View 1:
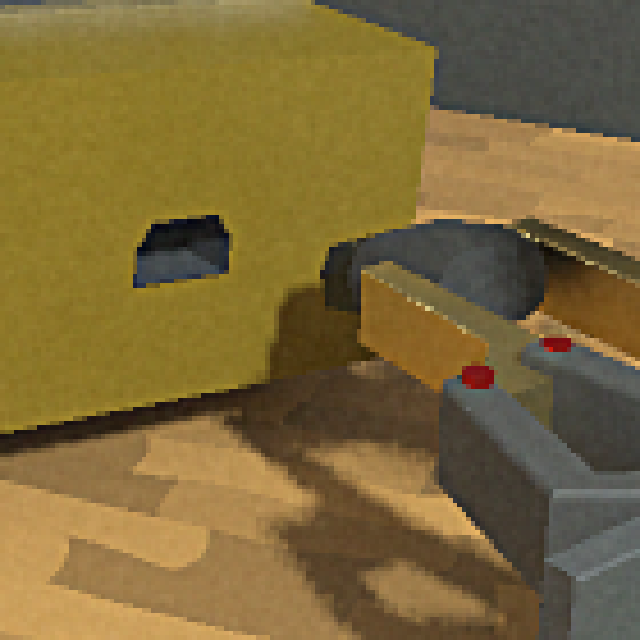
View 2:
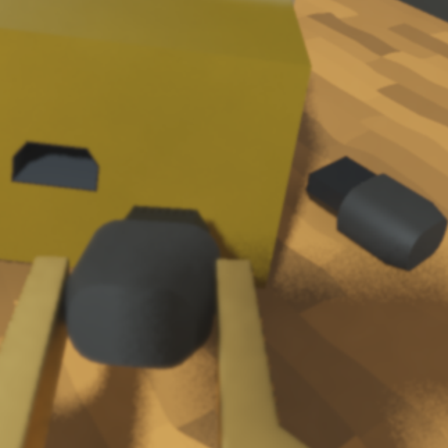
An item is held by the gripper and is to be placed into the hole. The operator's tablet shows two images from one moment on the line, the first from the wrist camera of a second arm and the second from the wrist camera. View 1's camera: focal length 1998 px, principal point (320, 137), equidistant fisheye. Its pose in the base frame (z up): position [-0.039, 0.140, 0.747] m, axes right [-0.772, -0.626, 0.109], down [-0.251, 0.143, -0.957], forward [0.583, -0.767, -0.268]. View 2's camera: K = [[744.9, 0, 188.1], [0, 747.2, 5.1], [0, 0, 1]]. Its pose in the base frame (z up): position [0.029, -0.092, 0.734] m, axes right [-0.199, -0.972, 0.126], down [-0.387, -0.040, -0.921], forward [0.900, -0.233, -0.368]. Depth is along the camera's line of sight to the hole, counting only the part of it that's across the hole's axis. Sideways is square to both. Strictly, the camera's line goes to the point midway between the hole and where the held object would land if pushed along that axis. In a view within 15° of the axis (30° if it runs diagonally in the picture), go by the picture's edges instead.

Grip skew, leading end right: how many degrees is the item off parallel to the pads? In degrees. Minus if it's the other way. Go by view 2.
5
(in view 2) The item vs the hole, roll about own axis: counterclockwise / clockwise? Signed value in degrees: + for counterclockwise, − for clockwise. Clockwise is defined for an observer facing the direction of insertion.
7
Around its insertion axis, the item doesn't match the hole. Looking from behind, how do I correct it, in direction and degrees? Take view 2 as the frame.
Clockwise by 7°
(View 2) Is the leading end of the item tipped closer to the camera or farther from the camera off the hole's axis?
farther
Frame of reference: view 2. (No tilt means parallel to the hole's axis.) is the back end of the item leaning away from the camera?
no
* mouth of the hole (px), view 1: (183, 249)
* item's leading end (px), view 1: (365, 266)
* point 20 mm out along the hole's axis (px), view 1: (253, 288)
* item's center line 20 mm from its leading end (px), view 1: (432, 276)
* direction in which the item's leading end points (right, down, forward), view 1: [-0.52, -0.03, 0.85]
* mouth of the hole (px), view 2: (55, 165)
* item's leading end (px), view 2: (165, 231)
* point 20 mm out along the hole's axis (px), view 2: (37, 222)
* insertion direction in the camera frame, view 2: [0.02, -0.37, 0.93]
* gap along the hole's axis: 17.9 mm
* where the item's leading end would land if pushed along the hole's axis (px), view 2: (168, 179)
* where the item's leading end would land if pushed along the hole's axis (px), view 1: (302, 233)
